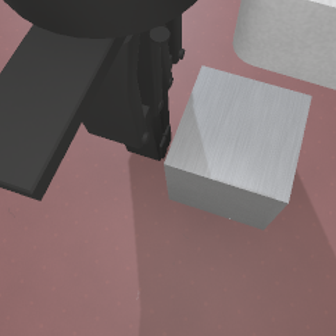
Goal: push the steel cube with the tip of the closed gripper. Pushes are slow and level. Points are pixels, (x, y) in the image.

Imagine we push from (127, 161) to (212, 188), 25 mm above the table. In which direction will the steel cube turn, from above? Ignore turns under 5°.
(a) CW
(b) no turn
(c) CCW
c
